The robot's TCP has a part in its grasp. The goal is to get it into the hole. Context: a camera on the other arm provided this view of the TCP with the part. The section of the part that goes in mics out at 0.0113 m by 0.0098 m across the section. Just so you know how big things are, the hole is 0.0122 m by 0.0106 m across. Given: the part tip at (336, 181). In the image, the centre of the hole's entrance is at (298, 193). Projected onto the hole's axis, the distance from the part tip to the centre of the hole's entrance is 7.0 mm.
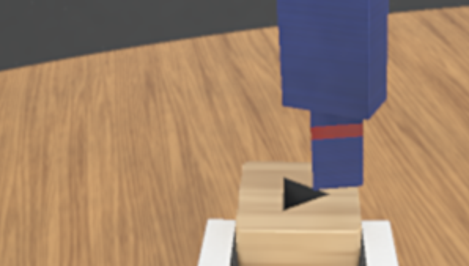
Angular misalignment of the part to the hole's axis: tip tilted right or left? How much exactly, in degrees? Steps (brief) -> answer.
Tip at (336, 181)
30 mm back along its center line: (334, 55)
If it were straight, that would be at (342, 62)
The difference has a component of 8.3 px left
At about 4.96 px/mm, that's 8.3 / 4.96 = 1.7 mm
Its back end leans asin(1.7 / 30) = 3° that way, so its tip points right
Answer: right, 3 degrees
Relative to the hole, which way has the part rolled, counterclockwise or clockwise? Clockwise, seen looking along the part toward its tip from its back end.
clockwise
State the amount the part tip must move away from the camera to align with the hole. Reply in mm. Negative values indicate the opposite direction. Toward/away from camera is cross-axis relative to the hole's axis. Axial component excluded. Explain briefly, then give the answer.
Tip at (336, 181), hole at (298, 193)
Gap along the axis ≈ 7.0 mm
Pushed straight in, it lands at (334, 205)
Its miss has a component of 10.1 px closer to the camera
Scale that way ≈ 2.72 px/mm
Offset = 10.1 / 2.72 = 3.7 mm
Answer: 3.7
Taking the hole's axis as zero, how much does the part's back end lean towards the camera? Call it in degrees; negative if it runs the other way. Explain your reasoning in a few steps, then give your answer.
Tip at (336, 181)
30 mm back along its center line: (334, 55)
If it were straight, that would be at (342, 62)
The difference has a component of 8.4 px farther from the camera
At about 2.26 px/mm, that's 8.4 / 2.26 = 3.7 mm
Its back end leans asin(3.7 / 30) = 7° that way, so its tip points closer to the camera
Answer: -7
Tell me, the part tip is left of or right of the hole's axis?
right
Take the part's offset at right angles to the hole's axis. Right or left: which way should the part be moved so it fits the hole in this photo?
left
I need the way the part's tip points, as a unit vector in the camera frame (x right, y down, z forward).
[0.02, 0.86, 0.51]
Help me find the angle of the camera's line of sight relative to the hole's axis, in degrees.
51 degrees
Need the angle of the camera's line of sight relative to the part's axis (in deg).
59 degrees
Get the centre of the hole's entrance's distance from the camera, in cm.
15.6 cm
